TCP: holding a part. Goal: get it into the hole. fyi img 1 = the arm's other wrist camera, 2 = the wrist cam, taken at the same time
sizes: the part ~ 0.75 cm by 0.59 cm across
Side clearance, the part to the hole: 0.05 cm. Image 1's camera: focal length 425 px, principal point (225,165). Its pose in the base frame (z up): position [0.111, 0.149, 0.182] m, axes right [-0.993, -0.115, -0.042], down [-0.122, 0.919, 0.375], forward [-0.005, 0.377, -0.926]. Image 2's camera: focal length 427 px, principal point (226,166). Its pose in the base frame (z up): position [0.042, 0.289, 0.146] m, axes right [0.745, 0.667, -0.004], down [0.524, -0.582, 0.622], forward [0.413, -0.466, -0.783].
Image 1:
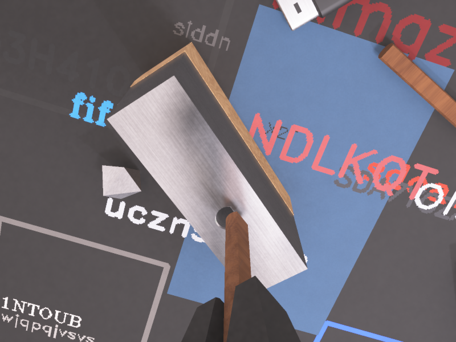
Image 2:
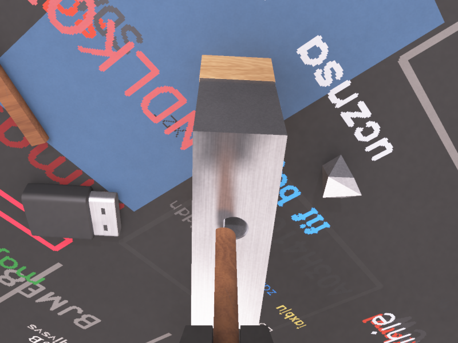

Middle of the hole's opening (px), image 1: (228,218)
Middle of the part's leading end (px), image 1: (237,221)
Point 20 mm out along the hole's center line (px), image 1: (229,255)
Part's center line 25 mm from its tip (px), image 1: (238,271)
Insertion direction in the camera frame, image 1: [0.00, -0.44, 0.90]
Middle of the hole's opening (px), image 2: (233,228)
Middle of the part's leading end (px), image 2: (223,236)
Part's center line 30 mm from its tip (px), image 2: (222,325)
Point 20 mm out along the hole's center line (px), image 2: (234,279)
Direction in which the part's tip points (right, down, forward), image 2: [0.00, -0.57, 0.82]
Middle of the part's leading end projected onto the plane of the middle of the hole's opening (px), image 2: (223,227)
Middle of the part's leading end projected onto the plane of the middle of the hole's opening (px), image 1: (236,214)
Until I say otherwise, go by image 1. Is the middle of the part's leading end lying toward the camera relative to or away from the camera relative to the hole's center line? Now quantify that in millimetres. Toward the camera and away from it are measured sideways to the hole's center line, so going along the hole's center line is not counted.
Toward, 1 mm
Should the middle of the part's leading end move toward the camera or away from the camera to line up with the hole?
Away
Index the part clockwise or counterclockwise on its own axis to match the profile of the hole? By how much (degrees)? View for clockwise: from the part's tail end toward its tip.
Clockwise, 3°
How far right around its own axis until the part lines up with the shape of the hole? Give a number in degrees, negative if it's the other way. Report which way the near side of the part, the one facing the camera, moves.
3
